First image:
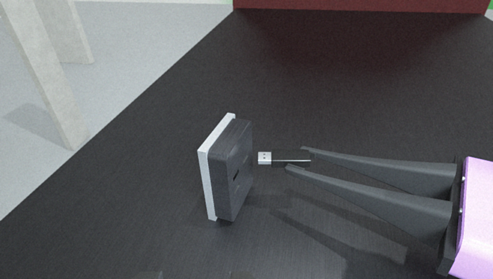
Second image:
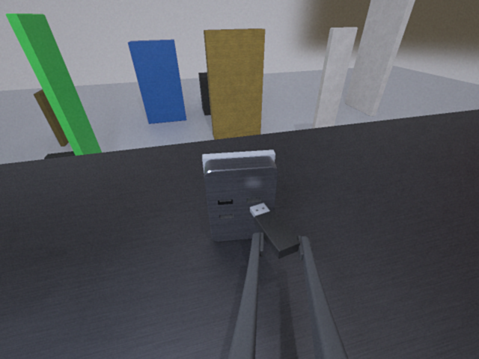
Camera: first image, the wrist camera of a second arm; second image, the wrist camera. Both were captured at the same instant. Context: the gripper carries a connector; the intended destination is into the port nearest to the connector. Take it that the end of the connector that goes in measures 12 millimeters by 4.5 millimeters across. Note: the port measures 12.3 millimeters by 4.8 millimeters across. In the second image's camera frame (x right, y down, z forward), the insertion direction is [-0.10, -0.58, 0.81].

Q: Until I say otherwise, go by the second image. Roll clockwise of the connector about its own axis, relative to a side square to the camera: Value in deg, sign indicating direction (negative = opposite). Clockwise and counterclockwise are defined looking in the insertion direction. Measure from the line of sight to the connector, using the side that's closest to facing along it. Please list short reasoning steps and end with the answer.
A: Across its leading end, its midline runs from (249, 209) to (263, 204)
Square to the camera, that would run from (250, 211) to (262, 202)
So it's rolled about 28° clockwise
Final answer: 28
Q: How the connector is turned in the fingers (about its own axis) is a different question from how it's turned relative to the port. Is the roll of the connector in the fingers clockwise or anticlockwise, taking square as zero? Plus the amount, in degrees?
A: anticlockwise, 1 deg
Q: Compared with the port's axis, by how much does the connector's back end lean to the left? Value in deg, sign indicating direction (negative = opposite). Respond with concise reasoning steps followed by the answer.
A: Leading end at (256, 206)
30 mm back along its center line: (276, 233)
If it were straight, that would be at (264, 236)
The difference has a component of 12.9 px to the right
At about 1.46 px/mm, that's 12.9 / 1.46 = 8.8 mm
Its back end leans asin(8.8 / 30) = 17° that way, so its leading end points to the left
Final answer: -17
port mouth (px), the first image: (245, 158)
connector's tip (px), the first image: (258, 158)
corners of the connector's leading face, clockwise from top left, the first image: (258, 151), (258, 155), (258, 164), (257, 160)
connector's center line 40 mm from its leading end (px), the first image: (302, 158)
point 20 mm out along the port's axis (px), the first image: (266, 162)
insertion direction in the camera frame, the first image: [-0.94, -0.19, 0.30]
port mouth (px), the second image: (253, 199)
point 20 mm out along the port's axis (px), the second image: (257, 216)
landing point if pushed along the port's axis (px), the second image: (254, 197)
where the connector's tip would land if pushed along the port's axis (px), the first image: (245, 155)
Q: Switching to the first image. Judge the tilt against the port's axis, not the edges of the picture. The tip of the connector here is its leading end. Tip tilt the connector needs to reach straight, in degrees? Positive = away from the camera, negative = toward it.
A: +13°
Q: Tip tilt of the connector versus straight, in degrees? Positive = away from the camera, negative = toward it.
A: -13°
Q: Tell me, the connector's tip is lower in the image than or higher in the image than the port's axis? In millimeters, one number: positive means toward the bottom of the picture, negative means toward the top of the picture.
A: -2.4
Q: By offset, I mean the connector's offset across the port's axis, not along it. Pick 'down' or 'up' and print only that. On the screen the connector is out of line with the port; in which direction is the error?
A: up
